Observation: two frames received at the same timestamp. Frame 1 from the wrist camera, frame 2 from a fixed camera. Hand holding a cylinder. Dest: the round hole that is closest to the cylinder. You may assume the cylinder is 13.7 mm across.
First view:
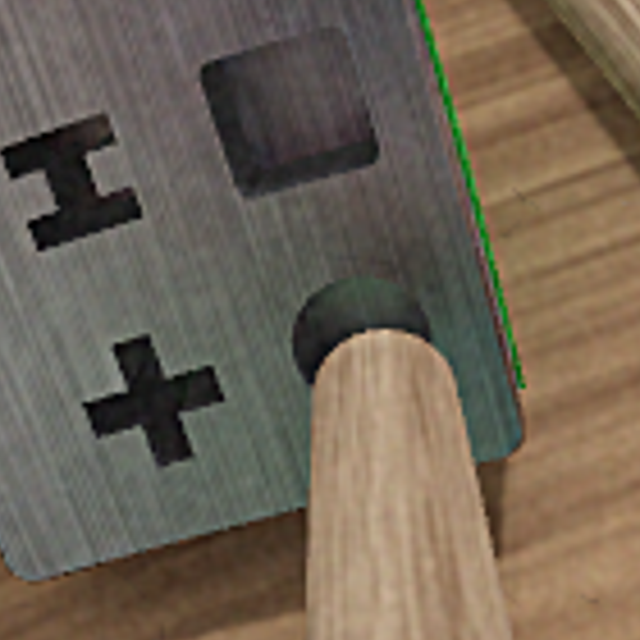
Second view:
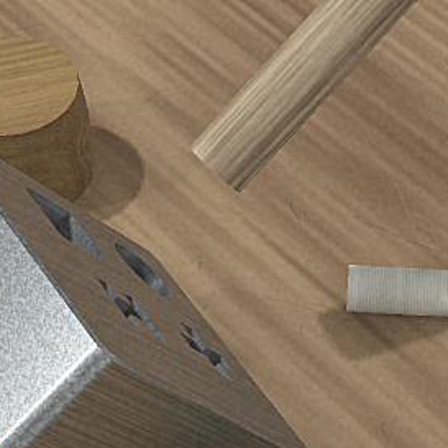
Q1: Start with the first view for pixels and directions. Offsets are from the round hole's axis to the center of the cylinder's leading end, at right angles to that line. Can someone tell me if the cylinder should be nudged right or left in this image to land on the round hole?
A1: It should be nudged left.
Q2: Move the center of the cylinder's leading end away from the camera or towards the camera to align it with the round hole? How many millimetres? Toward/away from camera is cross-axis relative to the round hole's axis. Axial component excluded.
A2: 2.9 mm away
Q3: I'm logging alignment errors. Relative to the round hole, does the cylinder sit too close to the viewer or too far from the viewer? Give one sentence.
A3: It sits too close to the viewer.
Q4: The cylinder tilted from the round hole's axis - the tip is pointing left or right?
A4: left
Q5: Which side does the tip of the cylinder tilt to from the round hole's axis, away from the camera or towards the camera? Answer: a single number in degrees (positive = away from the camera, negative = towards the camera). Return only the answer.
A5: 0
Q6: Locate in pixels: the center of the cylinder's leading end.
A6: (384, 397)
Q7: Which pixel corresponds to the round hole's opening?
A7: (361, 343)
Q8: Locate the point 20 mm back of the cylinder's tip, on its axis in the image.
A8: (392, 480)
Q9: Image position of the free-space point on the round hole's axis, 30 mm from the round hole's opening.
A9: (350, 442)
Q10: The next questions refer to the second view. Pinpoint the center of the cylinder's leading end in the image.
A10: (214, 169)
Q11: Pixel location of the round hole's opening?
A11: (143, 270)
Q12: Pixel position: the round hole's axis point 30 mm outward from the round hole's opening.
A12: (246, 165)
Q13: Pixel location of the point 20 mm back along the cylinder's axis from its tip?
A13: (282, 95)
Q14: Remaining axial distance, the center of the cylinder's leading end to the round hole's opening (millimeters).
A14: 24.8 mm
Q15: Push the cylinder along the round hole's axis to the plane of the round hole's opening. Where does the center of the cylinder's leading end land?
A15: (129, 256)
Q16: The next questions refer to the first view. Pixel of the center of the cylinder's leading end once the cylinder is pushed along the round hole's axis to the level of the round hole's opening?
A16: (389, 321)
